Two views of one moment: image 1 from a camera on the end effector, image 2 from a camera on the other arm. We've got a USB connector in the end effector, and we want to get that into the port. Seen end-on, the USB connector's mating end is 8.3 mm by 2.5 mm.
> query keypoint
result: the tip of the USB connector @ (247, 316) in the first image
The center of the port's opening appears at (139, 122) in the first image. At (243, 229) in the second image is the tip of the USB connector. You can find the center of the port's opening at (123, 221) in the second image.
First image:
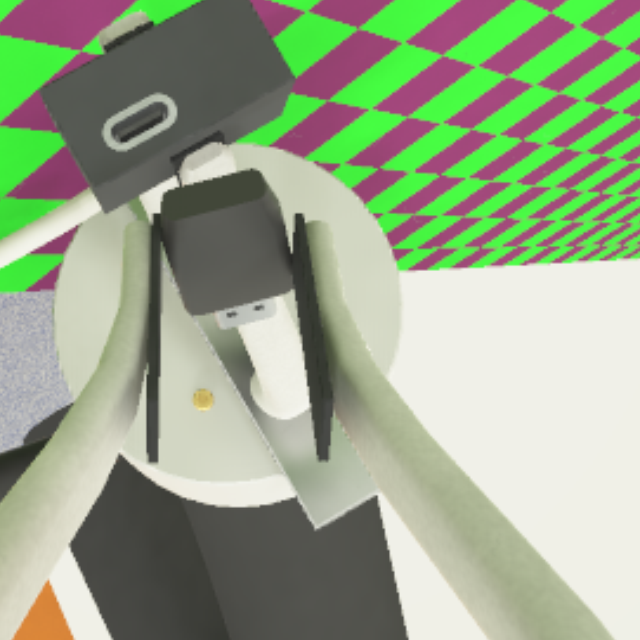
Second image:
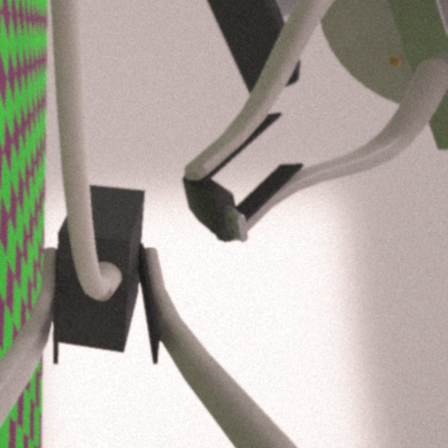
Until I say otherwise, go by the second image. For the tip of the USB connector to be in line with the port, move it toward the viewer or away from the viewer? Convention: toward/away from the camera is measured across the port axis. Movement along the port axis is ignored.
Away
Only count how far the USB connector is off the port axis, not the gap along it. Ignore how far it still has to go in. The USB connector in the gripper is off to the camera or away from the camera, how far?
To the camera, 2.2 mm.
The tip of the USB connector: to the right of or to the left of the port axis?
Right
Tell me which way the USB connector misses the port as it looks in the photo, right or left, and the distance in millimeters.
Right, 30.4 millimeters
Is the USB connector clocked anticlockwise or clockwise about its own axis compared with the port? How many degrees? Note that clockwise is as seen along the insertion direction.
17° clockwise
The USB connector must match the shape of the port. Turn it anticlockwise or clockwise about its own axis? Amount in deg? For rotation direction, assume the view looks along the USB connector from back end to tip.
17° anticlockwise
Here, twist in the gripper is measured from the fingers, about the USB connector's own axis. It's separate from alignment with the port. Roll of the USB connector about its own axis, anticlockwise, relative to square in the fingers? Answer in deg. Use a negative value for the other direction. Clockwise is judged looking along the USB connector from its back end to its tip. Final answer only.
10
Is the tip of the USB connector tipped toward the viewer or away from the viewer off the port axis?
Toward
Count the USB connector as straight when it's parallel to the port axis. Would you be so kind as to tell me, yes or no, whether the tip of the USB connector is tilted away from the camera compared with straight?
No
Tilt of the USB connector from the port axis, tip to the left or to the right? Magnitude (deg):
31° right
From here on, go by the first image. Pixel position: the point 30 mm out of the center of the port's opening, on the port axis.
(132, 68)
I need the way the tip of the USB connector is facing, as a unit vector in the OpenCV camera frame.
[0.15, 0.60, 0.78]
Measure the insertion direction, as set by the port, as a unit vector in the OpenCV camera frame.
[-0.05, 0.14, 0.99]
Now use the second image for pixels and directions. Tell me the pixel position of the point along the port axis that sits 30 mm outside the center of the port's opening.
(139, 174)
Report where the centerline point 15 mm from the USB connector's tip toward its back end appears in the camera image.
(213, 207)
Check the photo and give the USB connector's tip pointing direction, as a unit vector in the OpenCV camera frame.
[0.31, 0.40, -0.86]
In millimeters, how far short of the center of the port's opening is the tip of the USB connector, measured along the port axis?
1.8 mm
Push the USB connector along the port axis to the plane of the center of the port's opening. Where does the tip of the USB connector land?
(243, 233)
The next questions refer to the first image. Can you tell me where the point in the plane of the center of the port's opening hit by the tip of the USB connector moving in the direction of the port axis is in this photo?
(246, 317)
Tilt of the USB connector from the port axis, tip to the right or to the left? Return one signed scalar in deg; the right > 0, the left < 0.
11
